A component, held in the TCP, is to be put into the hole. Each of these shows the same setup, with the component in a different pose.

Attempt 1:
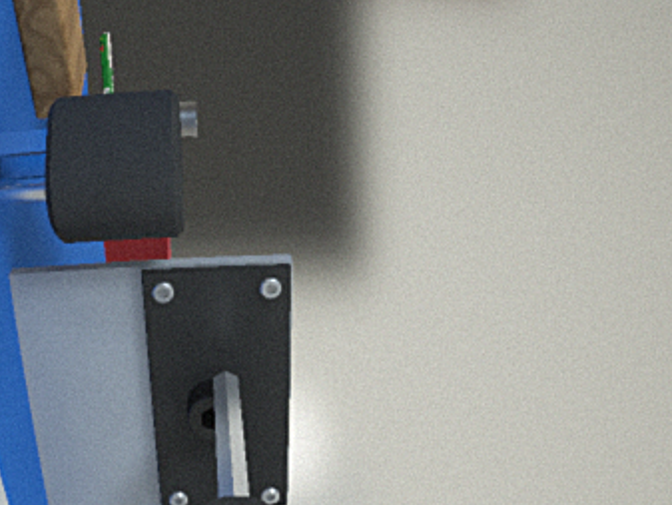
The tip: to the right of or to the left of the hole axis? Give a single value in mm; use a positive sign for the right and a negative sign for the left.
3.8
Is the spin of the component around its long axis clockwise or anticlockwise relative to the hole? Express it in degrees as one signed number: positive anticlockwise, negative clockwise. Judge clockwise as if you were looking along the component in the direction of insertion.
0
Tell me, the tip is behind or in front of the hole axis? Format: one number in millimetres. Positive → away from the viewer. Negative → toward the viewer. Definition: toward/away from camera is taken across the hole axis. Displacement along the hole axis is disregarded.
-12.0
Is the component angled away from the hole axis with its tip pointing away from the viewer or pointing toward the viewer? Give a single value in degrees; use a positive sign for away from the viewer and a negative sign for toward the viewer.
-1
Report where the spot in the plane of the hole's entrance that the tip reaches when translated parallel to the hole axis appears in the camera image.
(225, 379)
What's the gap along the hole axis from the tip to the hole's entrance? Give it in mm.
1.3 mm

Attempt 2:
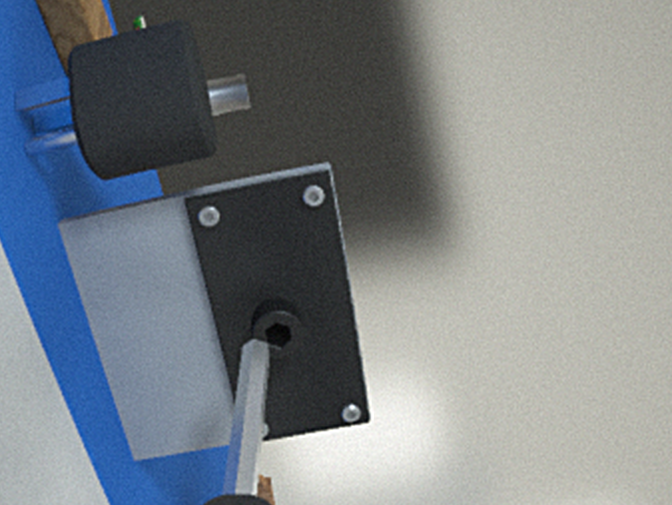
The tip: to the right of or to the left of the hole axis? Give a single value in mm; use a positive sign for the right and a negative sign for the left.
-5.9
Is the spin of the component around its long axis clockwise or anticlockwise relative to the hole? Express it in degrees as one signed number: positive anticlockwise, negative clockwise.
-2
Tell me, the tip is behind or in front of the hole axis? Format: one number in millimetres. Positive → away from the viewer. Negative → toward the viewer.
-2.3
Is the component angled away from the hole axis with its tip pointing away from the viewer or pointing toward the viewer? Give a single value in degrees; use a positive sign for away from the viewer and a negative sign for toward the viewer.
-11
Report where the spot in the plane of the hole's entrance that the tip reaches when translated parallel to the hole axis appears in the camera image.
(256, 329)
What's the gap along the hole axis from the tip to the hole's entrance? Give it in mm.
12.1 mm

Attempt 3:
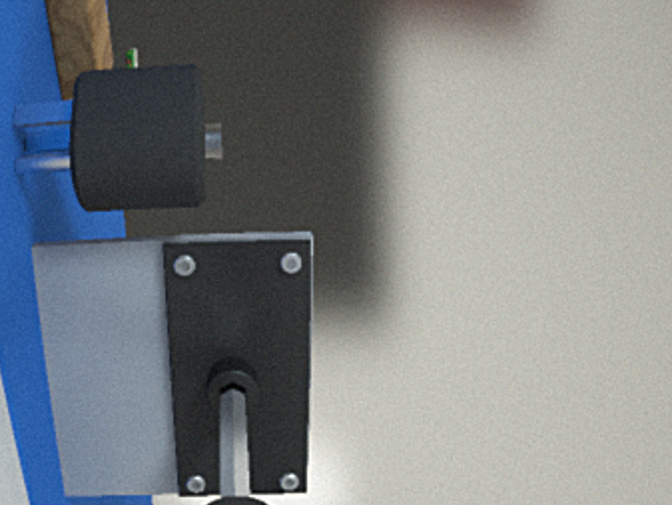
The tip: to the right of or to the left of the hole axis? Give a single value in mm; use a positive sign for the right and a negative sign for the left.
0.0
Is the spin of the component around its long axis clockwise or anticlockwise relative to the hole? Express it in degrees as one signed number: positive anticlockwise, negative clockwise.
0
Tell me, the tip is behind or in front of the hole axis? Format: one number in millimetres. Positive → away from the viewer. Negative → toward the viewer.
0.0
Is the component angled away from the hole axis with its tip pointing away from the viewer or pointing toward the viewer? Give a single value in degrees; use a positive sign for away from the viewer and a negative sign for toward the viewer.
0
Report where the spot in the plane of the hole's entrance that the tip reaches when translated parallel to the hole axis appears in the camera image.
(232, 395)
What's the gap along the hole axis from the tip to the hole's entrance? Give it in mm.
3.0 mm

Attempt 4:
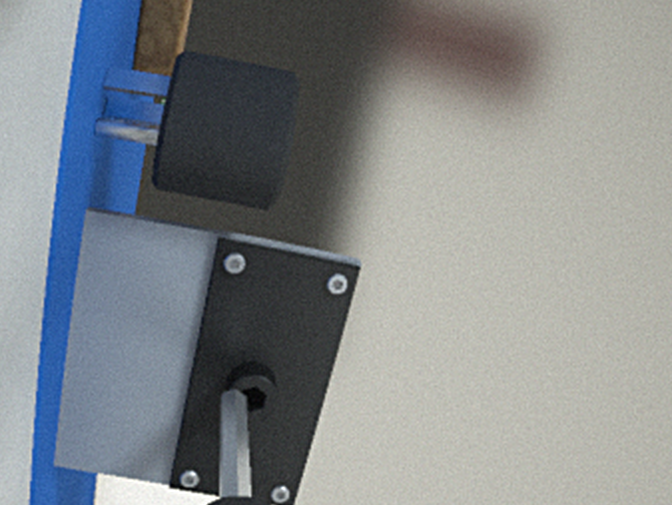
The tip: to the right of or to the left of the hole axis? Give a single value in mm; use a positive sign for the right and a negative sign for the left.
-5.3
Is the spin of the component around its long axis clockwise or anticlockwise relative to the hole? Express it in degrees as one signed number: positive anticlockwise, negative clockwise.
2
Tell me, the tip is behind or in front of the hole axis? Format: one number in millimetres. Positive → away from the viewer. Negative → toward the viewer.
-2.1
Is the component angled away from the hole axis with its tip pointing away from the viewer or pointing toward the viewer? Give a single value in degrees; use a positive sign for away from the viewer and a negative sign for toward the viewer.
-1
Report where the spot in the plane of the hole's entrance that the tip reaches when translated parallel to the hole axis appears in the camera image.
(232, 393)
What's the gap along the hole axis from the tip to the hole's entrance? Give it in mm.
3.9 mm

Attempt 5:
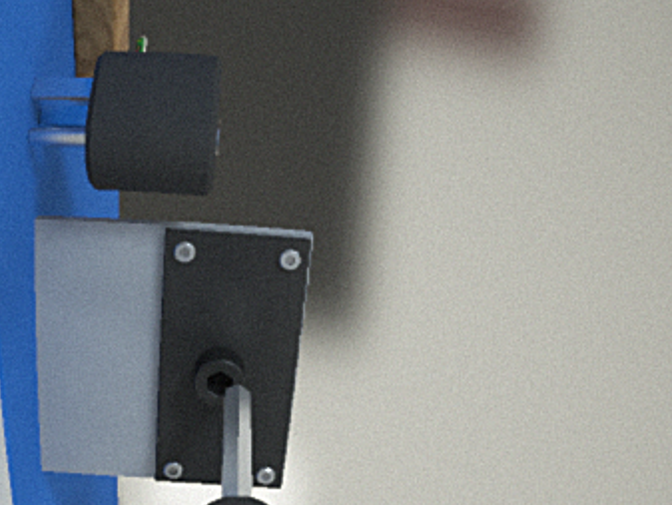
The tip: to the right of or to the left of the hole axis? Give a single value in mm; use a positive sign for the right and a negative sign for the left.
4.6
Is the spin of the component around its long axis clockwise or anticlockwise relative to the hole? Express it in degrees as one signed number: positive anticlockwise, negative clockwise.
-3
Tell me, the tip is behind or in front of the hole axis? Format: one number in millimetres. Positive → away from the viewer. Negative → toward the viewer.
0.3
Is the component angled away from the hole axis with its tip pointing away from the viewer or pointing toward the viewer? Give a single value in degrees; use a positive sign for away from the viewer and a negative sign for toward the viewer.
-1
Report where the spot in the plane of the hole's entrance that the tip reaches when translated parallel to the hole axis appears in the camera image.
(236, 385)
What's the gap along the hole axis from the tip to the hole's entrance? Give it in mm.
6.4 mm

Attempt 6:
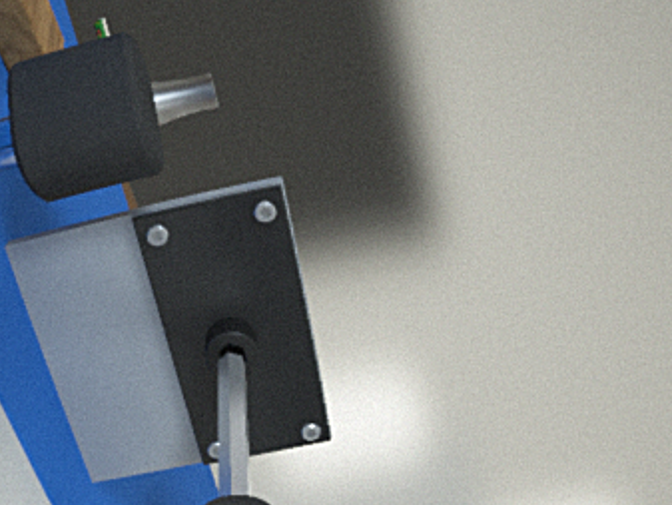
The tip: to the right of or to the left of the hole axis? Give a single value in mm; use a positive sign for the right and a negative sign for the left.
-0.1
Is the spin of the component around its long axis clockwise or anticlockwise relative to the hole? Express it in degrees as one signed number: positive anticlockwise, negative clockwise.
0
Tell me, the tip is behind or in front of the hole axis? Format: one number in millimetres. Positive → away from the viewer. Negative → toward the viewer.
0.0
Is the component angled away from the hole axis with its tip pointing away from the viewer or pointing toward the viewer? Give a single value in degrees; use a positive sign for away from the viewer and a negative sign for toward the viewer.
-6
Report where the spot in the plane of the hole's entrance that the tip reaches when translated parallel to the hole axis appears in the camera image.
(231, 357)
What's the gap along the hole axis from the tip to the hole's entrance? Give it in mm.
3.3 mm

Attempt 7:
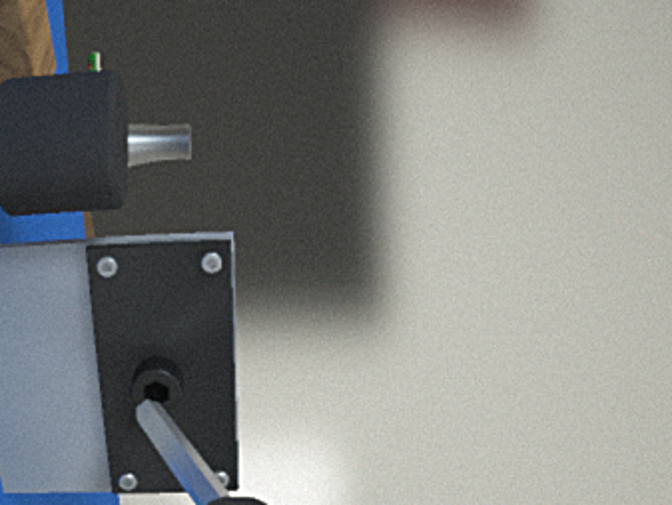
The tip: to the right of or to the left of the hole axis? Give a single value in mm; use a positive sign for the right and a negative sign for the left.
-1.4
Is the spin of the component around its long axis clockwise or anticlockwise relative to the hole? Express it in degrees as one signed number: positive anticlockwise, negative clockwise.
0
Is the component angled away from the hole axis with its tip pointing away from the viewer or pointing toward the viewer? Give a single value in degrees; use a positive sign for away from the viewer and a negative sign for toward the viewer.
5
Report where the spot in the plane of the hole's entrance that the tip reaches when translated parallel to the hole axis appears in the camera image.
(150, 394)
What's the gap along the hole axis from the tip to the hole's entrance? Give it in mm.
10.1 mm

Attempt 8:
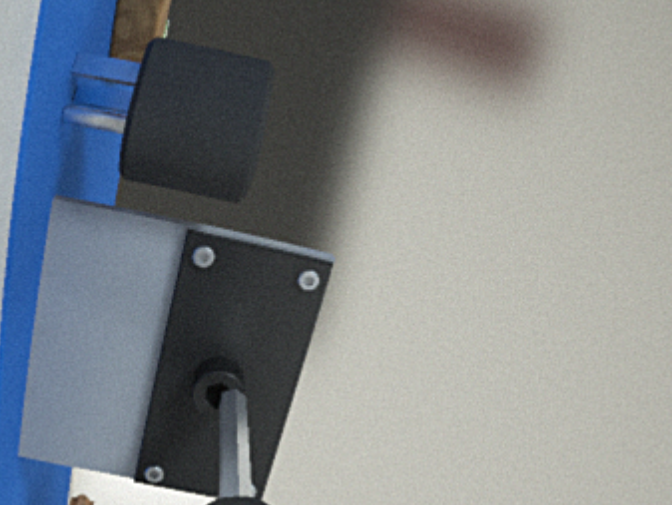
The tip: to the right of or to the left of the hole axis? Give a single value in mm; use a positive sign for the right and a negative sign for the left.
3.8
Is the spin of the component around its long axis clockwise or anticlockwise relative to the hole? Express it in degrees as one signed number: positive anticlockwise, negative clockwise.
0
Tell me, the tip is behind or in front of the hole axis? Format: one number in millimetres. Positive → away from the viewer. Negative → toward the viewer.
1.1
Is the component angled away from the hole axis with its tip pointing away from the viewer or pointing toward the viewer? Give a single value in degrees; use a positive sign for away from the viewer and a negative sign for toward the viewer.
1
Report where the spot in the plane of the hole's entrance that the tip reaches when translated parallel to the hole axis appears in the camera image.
(232, 399)
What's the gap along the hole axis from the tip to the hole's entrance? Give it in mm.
0.2 mm
